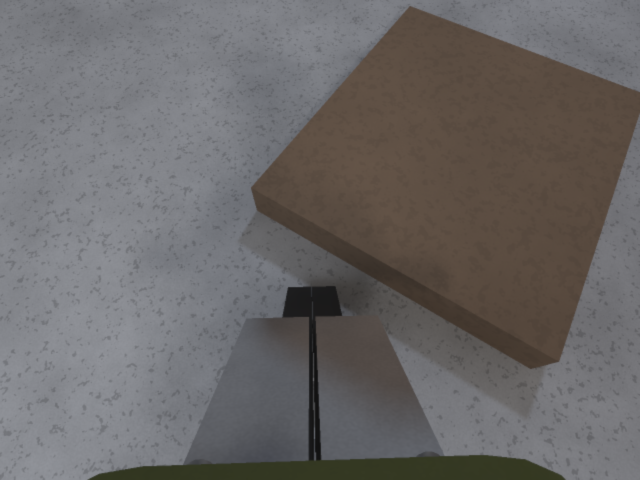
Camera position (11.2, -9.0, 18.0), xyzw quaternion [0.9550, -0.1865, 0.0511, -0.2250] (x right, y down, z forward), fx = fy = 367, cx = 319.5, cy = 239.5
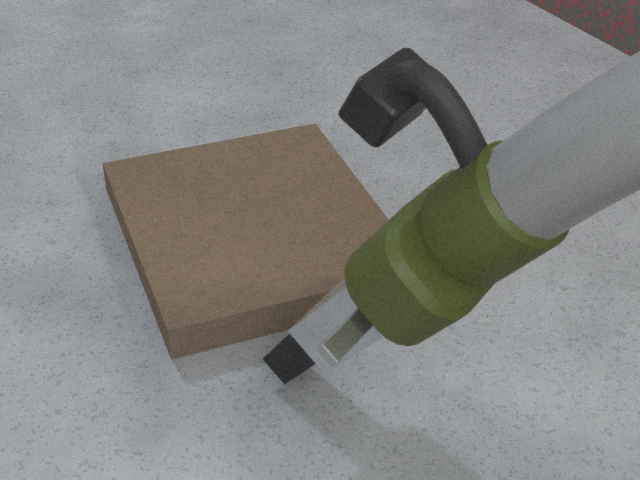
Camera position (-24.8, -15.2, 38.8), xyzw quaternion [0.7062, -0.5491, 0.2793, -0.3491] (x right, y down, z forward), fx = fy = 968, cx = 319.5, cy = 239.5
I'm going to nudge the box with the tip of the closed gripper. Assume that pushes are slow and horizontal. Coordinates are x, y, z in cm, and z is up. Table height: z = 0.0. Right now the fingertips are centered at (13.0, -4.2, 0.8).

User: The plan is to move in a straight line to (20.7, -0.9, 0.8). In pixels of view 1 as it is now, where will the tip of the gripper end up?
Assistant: (417, 200)

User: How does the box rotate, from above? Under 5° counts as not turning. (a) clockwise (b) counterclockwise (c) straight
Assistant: c

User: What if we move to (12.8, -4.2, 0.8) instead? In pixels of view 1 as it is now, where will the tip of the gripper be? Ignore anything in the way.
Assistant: (308, 306)

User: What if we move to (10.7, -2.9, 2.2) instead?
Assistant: (254, 287)

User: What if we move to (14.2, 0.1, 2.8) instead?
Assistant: (300, 203)
